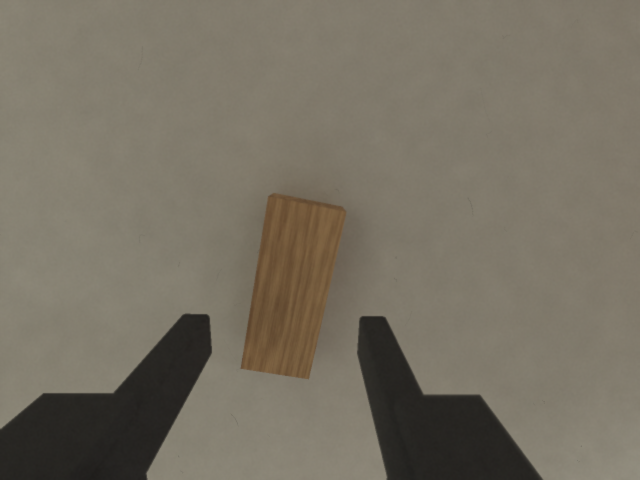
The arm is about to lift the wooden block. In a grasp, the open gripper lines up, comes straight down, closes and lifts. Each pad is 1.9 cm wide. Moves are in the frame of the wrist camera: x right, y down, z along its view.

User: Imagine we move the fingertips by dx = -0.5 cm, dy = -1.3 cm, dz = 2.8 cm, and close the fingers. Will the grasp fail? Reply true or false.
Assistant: false

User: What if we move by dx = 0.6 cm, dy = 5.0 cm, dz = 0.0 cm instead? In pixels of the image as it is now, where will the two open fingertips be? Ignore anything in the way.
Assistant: (226, 451) and (372, 451)

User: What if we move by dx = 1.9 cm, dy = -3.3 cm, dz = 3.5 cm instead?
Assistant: (271, 251) and (384, 254)
